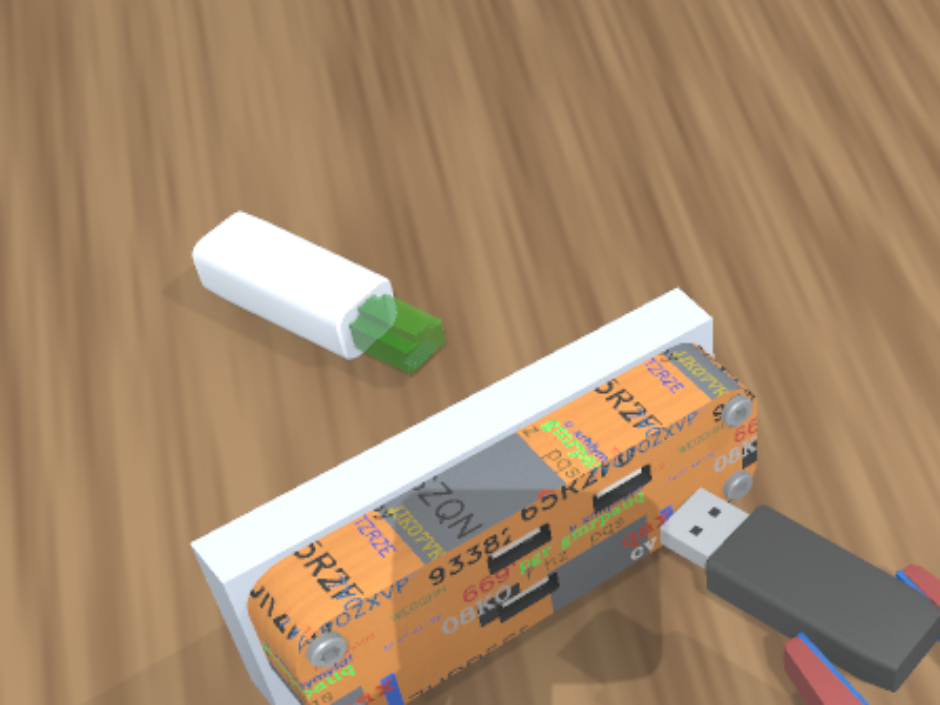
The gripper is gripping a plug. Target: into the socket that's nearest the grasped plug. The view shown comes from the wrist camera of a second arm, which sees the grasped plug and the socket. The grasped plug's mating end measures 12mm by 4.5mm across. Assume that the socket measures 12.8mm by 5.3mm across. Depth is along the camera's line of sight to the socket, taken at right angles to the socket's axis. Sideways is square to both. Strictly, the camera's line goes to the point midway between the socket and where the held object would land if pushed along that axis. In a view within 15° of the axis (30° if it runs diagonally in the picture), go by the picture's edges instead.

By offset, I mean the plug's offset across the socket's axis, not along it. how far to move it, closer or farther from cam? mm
closer, 2 mm

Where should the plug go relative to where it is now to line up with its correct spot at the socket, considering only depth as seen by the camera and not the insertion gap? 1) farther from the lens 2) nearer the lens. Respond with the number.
2

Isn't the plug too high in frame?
Yes

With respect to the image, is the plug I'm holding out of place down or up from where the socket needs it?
up

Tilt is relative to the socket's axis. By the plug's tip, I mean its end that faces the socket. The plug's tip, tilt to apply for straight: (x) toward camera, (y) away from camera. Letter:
y

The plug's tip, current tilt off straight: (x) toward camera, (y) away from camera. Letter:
x

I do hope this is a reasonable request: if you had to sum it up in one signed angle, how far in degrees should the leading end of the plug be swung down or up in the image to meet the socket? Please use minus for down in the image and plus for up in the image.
+13°
